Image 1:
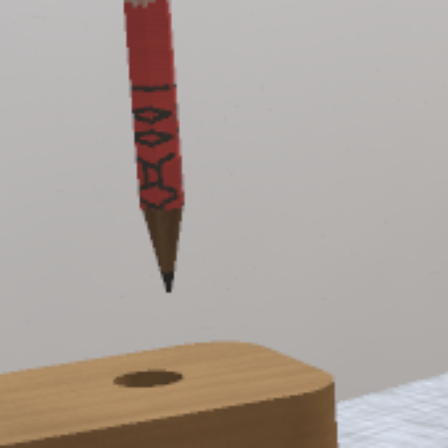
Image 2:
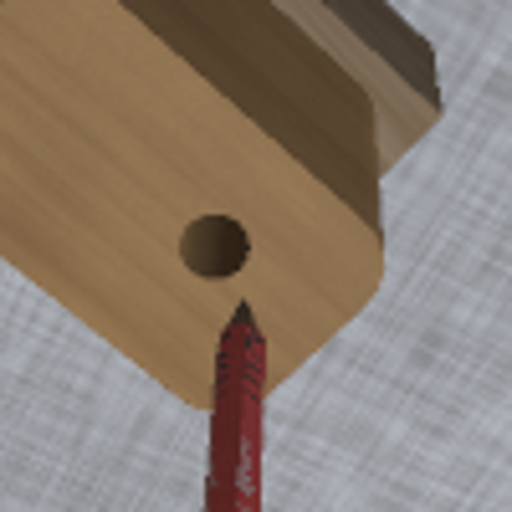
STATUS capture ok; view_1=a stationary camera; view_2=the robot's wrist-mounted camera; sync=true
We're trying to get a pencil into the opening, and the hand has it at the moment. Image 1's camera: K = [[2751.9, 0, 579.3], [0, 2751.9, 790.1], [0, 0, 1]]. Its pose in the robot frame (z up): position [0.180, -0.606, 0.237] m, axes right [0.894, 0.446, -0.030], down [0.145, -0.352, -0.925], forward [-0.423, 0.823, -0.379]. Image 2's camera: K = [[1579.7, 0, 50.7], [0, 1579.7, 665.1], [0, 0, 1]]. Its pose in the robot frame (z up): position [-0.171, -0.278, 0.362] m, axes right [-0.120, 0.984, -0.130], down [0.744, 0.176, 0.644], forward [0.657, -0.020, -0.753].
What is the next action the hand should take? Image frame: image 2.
Move the pencil 0.51 cm left and 0.20 cm closer to the camera. Then guide it straight in.
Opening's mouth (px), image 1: x=148, y=378
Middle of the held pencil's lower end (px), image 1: x=169, y=292
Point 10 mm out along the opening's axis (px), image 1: x=142, y=313
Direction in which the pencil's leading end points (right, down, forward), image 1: [0.02, 0.93, 0.37]
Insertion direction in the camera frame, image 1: [0.03, 0.92, 0.38]
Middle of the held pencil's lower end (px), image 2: x=243, y=300
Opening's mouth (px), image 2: x=214, y=247
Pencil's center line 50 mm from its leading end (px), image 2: x=232, y=496
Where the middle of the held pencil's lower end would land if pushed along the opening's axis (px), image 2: x=247, y=262
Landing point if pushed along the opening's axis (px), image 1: x=176, y=371
